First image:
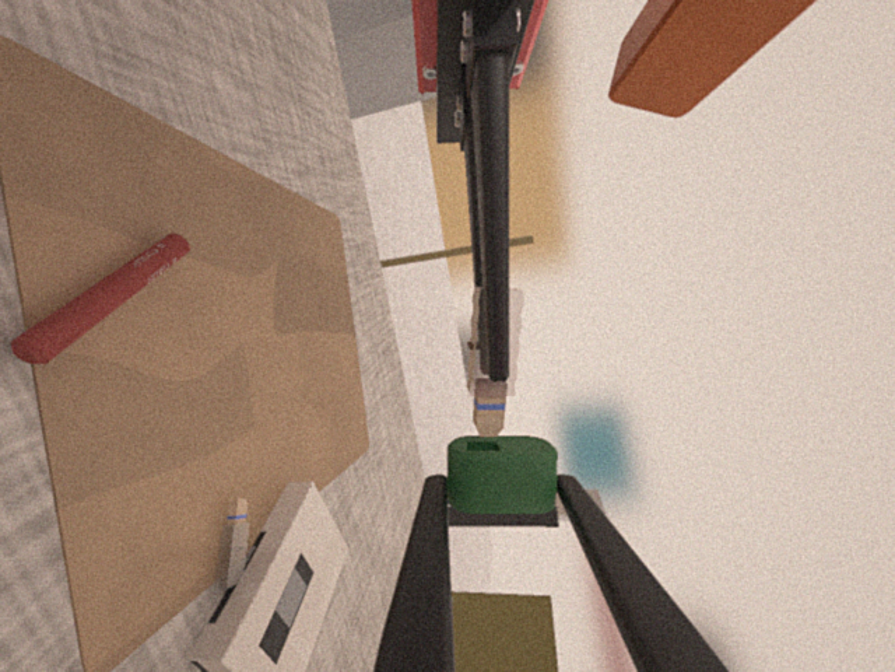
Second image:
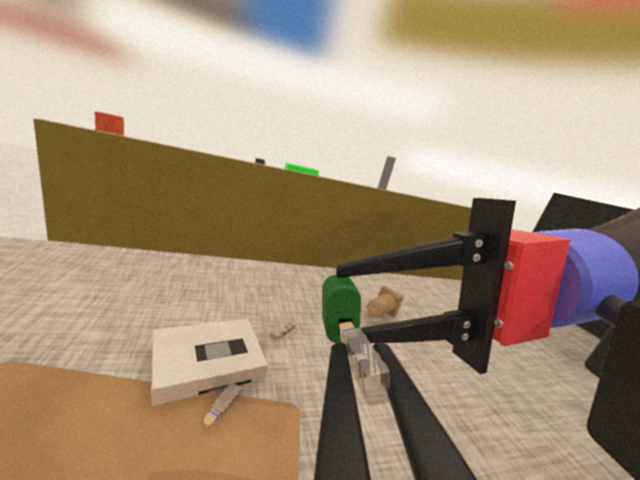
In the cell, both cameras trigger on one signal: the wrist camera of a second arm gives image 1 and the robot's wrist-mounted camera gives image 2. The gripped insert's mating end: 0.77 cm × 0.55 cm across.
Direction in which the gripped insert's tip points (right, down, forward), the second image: [-0.16, -0.19, 0.97]
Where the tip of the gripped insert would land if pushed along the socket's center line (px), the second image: (342, 324)

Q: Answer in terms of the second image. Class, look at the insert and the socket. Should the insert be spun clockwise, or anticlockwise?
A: clockwise

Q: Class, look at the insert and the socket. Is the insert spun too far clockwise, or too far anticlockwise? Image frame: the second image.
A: anticlockwise
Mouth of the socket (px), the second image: (345, 327)
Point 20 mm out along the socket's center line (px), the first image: (483, 375)
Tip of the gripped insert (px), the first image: (486, 434)

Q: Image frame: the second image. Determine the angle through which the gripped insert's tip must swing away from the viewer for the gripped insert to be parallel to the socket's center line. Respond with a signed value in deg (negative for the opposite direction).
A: -0.9
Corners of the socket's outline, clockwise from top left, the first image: (465, 441), (496, 441), (500, 450), (467, 450)
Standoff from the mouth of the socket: 3 mm
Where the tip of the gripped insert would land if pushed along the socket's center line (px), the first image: (486, 443)
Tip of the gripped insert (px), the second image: (344, 327)

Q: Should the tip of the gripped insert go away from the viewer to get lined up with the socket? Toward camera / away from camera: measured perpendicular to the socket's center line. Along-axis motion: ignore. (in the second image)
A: Yes

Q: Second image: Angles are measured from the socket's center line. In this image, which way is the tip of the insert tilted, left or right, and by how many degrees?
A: Left, 5.5 degrees

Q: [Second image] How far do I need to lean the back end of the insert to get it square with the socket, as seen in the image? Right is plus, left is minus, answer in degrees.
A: -5.5°

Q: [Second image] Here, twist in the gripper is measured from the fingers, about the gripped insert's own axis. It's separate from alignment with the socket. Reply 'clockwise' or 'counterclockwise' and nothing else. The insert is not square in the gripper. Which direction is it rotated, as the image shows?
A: counterclockwise

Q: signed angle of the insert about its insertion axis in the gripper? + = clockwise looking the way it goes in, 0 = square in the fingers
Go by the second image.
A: -6.9°
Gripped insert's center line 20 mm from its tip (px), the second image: (358, 352)
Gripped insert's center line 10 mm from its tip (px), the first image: (489, 400)
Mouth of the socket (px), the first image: (482, 445)

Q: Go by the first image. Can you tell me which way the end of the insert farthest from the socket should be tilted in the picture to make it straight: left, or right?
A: Left

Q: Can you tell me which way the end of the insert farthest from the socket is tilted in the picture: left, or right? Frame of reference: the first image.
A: Right

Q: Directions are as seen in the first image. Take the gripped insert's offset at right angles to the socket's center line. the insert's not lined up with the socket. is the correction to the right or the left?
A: to the left

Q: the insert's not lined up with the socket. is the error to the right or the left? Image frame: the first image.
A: to the right
